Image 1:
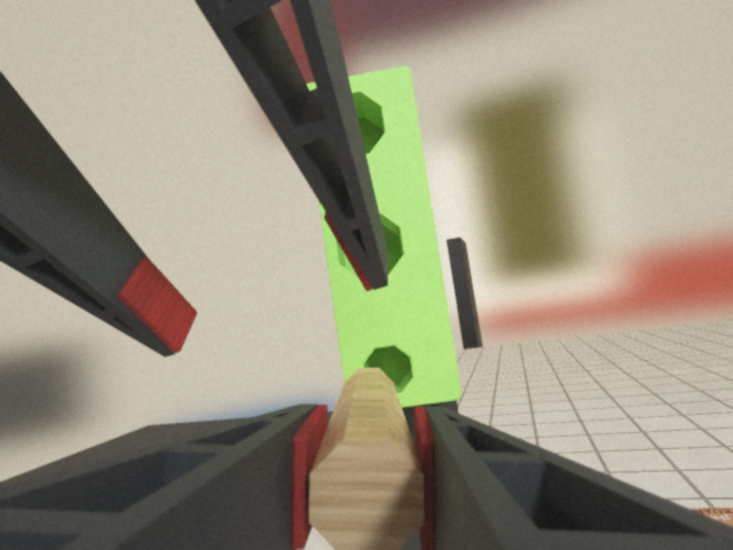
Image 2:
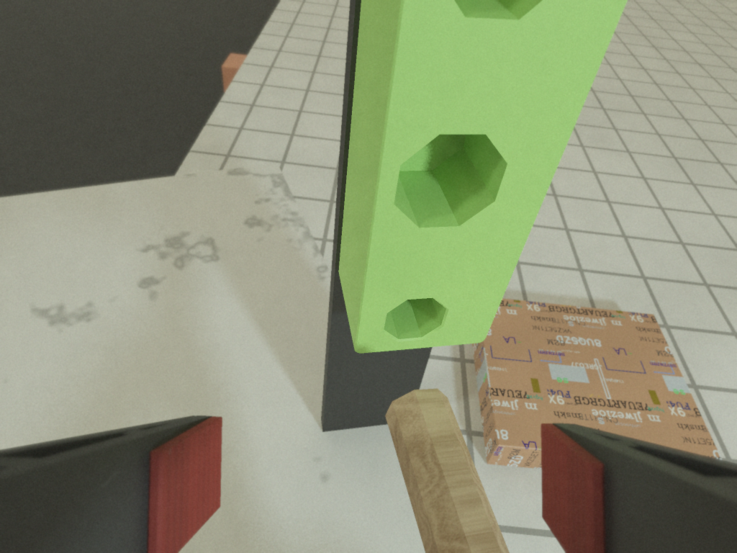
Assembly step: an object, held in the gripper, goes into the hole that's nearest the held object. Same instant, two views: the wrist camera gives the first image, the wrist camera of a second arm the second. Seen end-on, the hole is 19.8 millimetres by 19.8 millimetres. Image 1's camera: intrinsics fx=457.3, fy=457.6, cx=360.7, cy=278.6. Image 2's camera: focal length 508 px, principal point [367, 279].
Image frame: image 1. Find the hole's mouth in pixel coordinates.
[388, 370]
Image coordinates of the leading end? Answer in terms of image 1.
[369, 392]
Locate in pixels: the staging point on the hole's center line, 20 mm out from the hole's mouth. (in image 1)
[387, 378]
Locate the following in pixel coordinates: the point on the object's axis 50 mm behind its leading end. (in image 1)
[368, 428]
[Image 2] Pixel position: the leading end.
[416, 406]
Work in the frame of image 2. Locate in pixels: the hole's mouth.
[415, 320]
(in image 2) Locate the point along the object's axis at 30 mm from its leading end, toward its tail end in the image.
[452, 512]
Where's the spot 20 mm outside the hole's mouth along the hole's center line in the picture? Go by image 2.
[431, 371]
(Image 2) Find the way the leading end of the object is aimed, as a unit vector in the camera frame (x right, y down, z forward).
[-0.23, -0.69, 0.68]
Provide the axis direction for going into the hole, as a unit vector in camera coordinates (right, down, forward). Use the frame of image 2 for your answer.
[-0.18, -0.71, 0.69]
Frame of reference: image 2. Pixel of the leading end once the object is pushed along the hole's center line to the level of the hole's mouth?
[394, 326]
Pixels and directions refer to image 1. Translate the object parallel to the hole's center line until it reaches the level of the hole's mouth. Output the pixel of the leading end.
[372, 378]
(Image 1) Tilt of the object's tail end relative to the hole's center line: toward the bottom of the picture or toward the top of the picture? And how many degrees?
up, 1°
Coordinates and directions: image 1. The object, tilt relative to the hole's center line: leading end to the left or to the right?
left
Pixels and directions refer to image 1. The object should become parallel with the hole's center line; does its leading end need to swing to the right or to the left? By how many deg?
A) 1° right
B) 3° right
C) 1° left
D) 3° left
B
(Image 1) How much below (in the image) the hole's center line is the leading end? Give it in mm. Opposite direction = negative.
3.3
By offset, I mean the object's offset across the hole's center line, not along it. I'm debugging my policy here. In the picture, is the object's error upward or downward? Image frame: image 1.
Downward
